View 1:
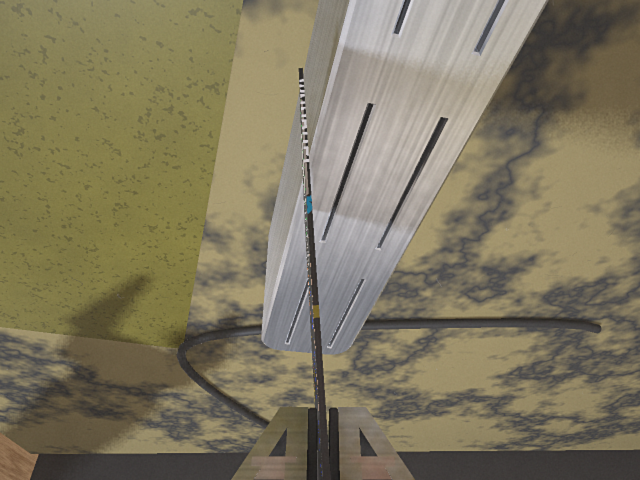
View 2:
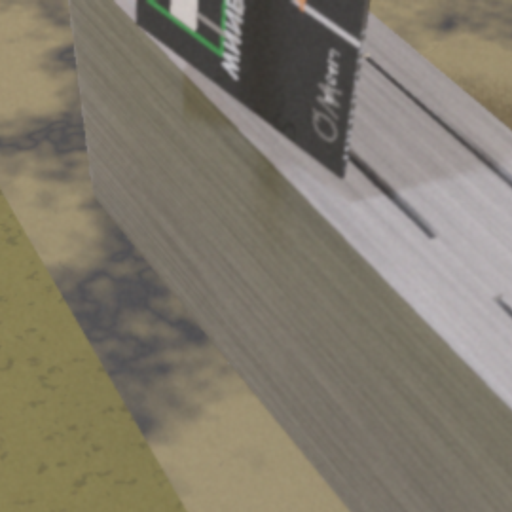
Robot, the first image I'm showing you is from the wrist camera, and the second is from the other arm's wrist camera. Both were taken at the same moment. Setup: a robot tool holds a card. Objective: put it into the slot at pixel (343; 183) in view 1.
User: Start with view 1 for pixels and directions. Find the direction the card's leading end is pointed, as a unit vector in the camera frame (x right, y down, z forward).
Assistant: [-0.07, -0.83, 0.55]

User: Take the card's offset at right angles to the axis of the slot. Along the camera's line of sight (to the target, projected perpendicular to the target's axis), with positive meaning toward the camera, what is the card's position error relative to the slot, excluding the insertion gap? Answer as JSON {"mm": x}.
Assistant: {"mm": 16.6}

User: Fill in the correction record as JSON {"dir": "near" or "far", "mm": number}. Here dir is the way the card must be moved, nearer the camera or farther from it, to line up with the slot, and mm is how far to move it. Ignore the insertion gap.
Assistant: {"dir": "far", "mm": 16.6}

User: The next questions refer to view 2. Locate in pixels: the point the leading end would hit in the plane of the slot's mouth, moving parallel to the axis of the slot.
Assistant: (237, 139)

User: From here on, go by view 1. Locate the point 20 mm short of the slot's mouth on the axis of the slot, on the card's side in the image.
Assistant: (347, 234)

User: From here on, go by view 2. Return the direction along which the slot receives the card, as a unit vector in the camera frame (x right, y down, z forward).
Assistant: [-0.02, 0.70, 0.72]

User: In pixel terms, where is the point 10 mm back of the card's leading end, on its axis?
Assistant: (239, 46)

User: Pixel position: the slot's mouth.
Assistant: (349, 154)

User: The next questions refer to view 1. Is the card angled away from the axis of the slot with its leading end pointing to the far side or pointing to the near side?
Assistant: Near side

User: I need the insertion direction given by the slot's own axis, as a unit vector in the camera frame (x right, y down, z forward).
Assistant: [-0.02, -0.77, 0.64]

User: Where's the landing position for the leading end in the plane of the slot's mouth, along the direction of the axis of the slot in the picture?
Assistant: (304, 138)

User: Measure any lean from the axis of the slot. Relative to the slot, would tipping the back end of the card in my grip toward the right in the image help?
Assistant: No

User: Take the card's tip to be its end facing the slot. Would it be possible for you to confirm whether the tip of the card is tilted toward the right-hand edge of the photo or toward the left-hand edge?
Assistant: It is tilted toward the left-hand edge.

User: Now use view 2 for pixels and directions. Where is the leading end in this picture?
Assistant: (235, 98)

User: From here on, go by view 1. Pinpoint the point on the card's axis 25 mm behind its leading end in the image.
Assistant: (308, 237)

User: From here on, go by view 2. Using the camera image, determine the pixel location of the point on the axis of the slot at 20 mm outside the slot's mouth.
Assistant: (350, 47)

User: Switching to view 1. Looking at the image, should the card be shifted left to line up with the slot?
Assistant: No

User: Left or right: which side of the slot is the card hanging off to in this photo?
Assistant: left

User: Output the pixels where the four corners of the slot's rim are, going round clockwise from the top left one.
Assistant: (367, 108), (372, 109), (325, 239), (322, 239)

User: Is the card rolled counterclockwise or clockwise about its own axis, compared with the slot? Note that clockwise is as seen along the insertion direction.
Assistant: Counterclockwise

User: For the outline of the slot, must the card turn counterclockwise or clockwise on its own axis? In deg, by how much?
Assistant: 13° clockwise

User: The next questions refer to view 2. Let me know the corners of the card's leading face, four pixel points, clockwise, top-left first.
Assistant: (140, 28), (144, 26), (339, 174), (335, 176)

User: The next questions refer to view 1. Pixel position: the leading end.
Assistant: (303, 158)
